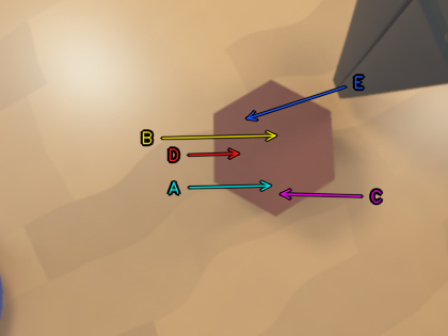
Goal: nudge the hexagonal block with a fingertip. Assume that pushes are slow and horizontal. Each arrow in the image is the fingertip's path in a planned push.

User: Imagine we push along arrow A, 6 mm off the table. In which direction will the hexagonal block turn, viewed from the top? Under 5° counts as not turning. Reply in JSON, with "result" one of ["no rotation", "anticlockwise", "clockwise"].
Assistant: {"result": "anticlockwise"}
